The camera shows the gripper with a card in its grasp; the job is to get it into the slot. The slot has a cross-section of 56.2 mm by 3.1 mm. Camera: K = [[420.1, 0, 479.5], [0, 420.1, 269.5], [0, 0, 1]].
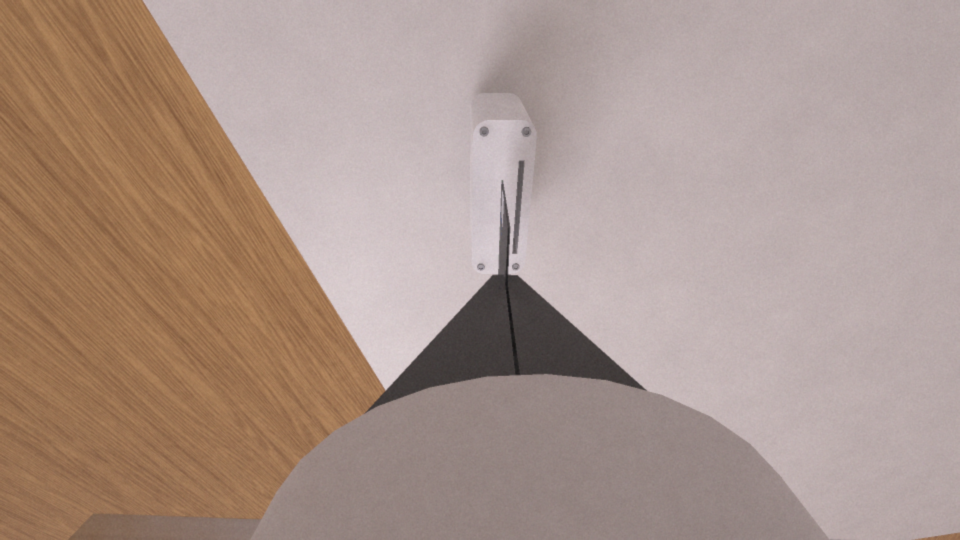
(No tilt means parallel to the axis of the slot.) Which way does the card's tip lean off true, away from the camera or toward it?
Away
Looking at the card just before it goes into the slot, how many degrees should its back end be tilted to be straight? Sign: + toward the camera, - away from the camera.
-13°
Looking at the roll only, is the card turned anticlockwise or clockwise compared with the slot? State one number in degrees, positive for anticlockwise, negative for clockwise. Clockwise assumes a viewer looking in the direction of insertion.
0
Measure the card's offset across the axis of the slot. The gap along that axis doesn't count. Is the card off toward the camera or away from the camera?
away from the camera
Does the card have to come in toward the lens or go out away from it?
in
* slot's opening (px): (518, 210)
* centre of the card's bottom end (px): (500, 232)
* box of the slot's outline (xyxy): [512, 160, 524, 253]
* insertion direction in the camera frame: [-0.04, -0.56, 0.83]
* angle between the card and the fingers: 0°
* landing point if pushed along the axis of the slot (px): (498, 217)
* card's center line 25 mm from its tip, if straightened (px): (504, 258)
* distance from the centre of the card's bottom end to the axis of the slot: 11.7 mm
